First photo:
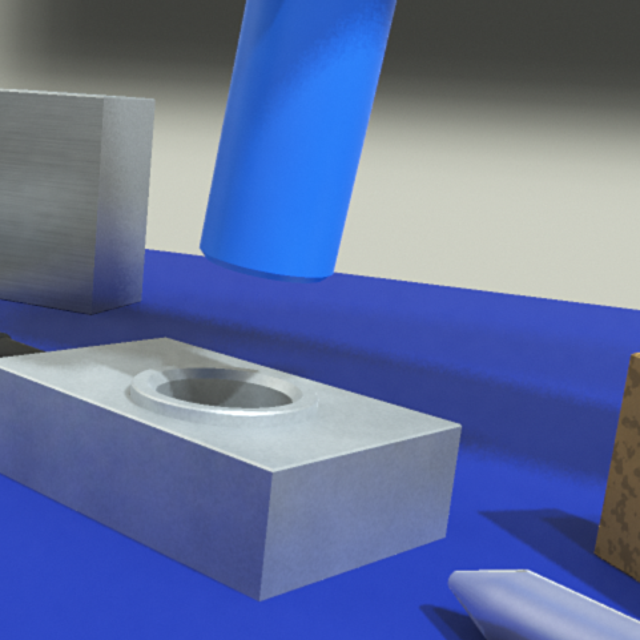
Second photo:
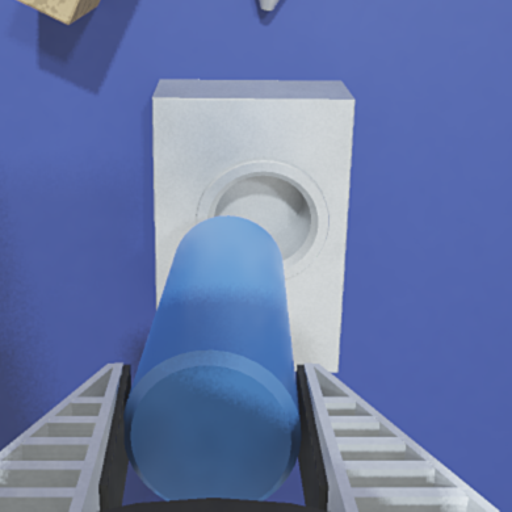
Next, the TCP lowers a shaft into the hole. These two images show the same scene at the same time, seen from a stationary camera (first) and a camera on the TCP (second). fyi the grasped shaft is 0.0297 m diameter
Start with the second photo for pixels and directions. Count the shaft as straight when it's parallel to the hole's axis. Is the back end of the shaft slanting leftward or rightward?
It slants leftward.

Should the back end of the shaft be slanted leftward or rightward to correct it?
It should be slanted rightward.

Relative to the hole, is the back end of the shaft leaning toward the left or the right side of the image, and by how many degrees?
Toward the left side, 2 degrees

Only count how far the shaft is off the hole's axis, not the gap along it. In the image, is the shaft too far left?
Yes

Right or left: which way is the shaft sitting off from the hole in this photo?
left

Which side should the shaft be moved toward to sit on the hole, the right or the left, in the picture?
right

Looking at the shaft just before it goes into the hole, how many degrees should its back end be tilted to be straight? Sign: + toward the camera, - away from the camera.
-6°

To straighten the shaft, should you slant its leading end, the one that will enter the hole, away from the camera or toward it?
toward
